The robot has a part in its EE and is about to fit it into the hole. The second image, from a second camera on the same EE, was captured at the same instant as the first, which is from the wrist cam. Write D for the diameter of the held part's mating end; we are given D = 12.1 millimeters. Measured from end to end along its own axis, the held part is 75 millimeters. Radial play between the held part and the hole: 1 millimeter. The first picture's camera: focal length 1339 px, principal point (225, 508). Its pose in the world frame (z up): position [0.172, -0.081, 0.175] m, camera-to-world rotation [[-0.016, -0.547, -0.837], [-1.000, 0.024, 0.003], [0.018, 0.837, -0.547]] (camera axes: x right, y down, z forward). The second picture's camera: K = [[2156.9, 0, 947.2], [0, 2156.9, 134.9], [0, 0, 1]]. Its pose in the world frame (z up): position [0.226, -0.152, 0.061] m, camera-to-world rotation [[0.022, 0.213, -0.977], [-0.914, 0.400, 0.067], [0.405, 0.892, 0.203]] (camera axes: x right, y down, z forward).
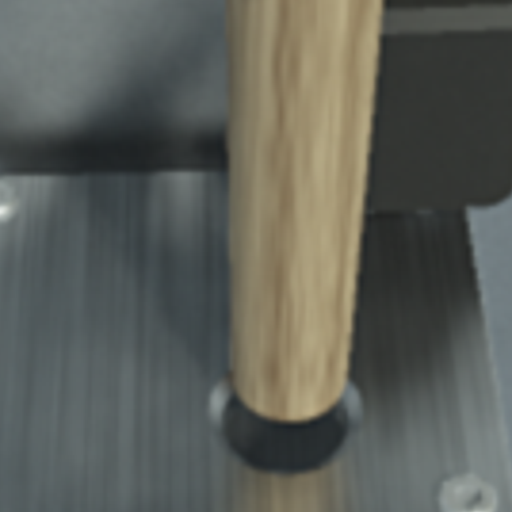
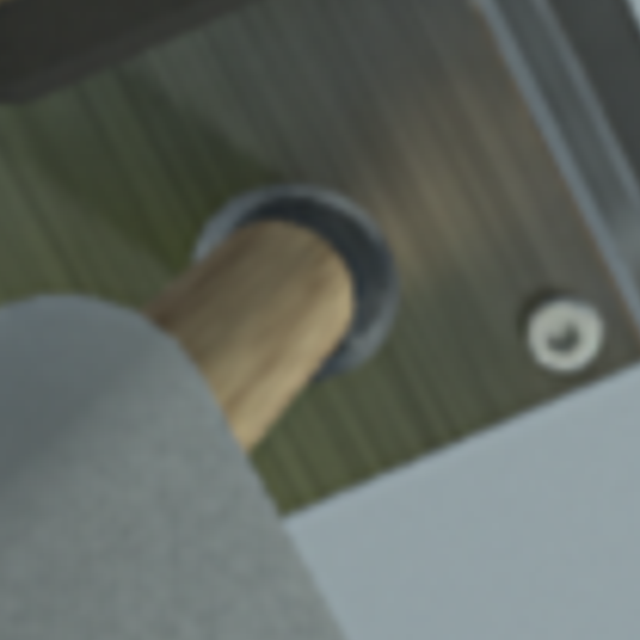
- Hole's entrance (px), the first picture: (285, 412)
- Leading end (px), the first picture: (289, 374)
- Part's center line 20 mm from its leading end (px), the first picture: (294, 240)
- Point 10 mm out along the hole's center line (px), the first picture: (287, 353)
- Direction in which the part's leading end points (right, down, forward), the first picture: [0.02, 0.54, 0.84]
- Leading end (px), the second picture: (275, 295)
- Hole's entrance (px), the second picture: (295, 284)
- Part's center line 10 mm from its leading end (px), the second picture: (237, 334)
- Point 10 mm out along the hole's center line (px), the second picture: (260, 320)
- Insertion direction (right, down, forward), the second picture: [-0.02, -0.21, 0.98]
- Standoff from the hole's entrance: 5.7 mm
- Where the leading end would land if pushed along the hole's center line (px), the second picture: (295, 275)
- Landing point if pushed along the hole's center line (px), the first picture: (287, 407)
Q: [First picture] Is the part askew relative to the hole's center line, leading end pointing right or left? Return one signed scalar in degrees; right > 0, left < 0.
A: 0
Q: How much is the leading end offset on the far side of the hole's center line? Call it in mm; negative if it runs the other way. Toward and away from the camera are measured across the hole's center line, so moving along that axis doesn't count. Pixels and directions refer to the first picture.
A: +0.7
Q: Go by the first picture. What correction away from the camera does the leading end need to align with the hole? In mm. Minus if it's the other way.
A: -0.7
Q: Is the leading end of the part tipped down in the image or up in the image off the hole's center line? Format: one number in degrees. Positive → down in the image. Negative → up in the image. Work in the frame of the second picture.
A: 0
